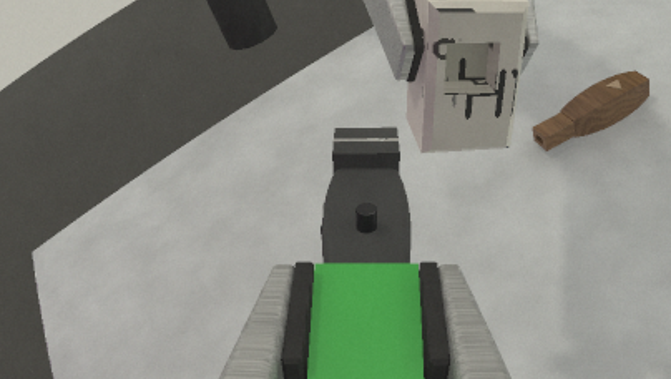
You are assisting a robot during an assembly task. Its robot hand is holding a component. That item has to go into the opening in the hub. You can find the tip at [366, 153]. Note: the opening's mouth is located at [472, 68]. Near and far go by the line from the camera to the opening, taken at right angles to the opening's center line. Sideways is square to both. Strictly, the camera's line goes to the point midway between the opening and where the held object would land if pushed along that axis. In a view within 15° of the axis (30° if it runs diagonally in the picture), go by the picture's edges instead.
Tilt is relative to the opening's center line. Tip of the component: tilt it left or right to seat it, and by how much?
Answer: Left by 6°
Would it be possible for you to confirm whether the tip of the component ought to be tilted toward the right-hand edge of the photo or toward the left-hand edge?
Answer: It ought to be tilted toward the left-hand edge.
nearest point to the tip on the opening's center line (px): [513, 125]
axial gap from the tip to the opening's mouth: 30 mm
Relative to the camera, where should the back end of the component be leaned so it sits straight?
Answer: Away from the camera
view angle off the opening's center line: 30°
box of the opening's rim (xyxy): [443, 42, 500, 94]
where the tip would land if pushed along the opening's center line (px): [348, 91]
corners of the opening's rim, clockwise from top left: [447, 43], [500, 42], [495, 92], [443, 94]
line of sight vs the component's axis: 29°
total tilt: 8°
